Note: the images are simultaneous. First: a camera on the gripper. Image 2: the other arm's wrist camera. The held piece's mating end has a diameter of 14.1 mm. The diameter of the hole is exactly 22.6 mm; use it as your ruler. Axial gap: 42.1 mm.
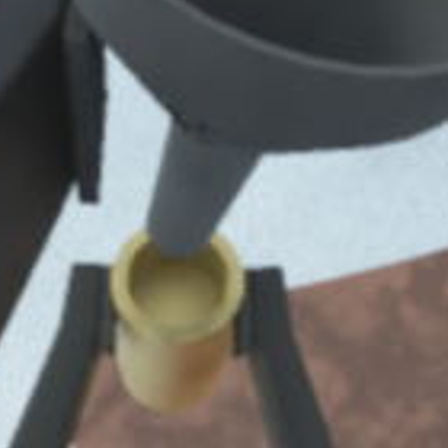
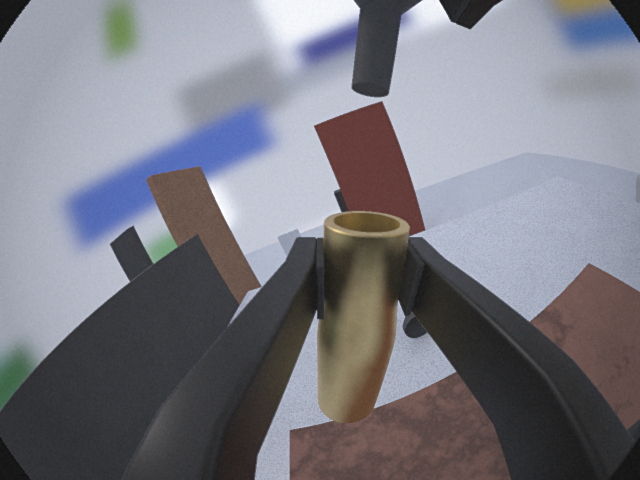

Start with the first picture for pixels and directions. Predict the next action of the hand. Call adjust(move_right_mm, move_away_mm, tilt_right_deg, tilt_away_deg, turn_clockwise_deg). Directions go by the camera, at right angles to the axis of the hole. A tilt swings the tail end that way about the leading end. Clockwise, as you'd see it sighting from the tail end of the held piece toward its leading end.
adjust(0.6, 3.9, -9, -6, 0)
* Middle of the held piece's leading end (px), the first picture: (178, 226)
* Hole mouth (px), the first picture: (177, 278)
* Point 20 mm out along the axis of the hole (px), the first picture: (180, 248)
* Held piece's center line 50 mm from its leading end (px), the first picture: (258, 35)
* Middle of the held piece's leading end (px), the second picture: (370, 90)
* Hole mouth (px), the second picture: (366, 221)
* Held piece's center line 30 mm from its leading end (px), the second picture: (379, 17)
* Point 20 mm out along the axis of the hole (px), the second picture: (369, 160)
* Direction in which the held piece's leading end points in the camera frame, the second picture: [-0.16, 0.95, 0.27]
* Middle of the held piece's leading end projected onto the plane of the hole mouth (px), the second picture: (366, 224)
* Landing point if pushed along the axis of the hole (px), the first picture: (173, 294)
